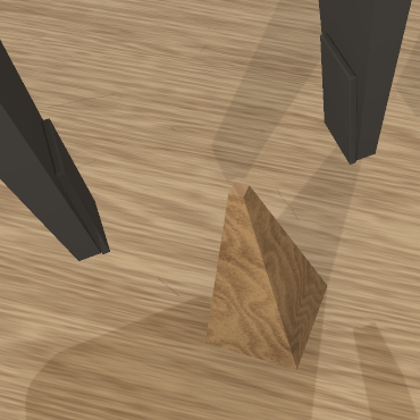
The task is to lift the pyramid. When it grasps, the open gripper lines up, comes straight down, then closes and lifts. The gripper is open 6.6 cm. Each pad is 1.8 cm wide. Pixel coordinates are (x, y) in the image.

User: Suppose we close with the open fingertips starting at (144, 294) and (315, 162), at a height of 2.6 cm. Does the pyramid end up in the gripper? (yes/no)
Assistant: no
